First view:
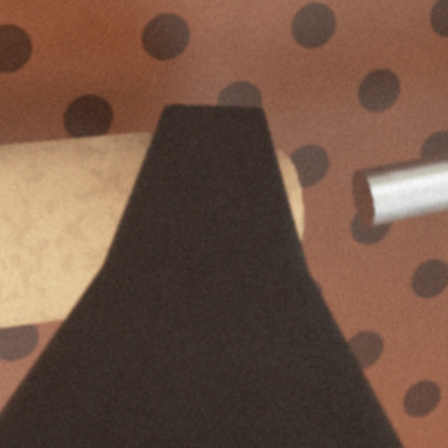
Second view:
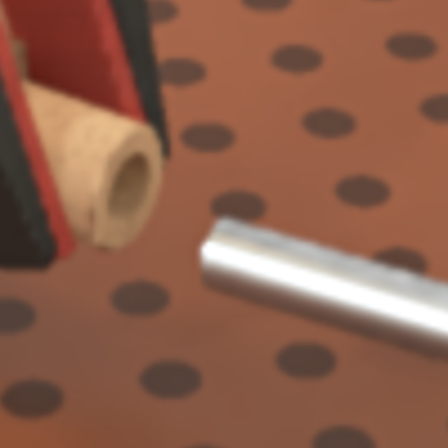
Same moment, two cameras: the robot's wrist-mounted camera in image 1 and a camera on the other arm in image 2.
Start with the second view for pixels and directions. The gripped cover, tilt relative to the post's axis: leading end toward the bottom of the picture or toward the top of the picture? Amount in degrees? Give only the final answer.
down, 3°

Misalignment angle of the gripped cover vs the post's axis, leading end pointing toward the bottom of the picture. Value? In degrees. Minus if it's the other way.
+3

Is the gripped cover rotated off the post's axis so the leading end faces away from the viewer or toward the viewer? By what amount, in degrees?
toward, 4°

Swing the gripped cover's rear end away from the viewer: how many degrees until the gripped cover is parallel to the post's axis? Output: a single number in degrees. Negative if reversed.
-4

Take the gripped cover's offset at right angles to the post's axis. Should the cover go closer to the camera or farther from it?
Closer

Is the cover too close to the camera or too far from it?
Too far

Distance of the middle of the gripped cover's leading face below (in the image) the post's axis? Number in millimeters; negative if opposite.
-3

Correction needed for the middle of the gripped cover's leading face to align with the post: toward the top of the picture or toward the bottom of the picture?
down
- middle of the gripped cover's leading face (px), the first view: (285, 203)
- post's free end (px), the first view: (363, 198)
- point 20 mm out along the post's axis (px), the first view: (201, 230)
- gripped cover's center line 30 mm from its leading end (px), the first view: (20, 233)
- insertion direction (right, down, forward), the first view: [0.95, -0.14, 0.28]
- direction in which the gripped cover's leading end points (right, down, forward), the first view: [0.95, -0.06, 0.31]
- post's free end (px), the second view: (217, 253)
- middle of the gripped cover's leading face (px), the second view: (129, 189)
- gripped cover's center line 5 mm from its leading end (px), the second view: (84, 173)
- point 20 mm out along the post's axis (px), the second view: (28, 196)
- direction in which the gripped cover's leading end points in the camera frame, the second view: [0.88, 0.38, -0.30]
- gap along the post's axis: 11 mm
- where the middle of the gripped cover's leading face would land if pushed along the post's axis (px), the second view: (230, 220)
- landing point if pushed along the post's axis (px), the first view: (370, 186)

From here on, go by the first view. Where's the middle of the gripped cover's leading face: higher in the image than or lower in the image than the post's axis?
higher

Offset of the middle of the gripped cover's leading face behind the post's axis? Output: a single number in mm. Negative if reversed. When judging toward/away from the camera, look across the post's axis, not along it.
-3
